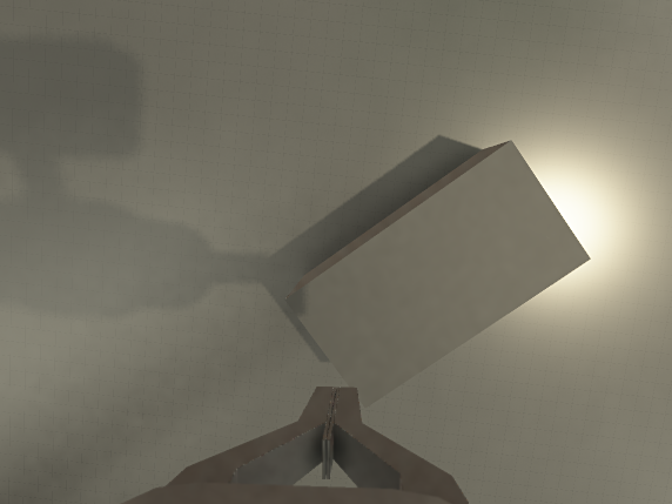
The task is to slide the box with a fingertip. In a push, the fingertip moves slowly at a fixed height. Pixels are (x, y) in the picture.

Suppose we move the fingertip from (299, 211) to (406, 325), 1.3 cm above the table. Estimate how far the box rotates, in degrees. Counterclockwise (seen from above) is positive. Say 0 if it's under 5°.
48
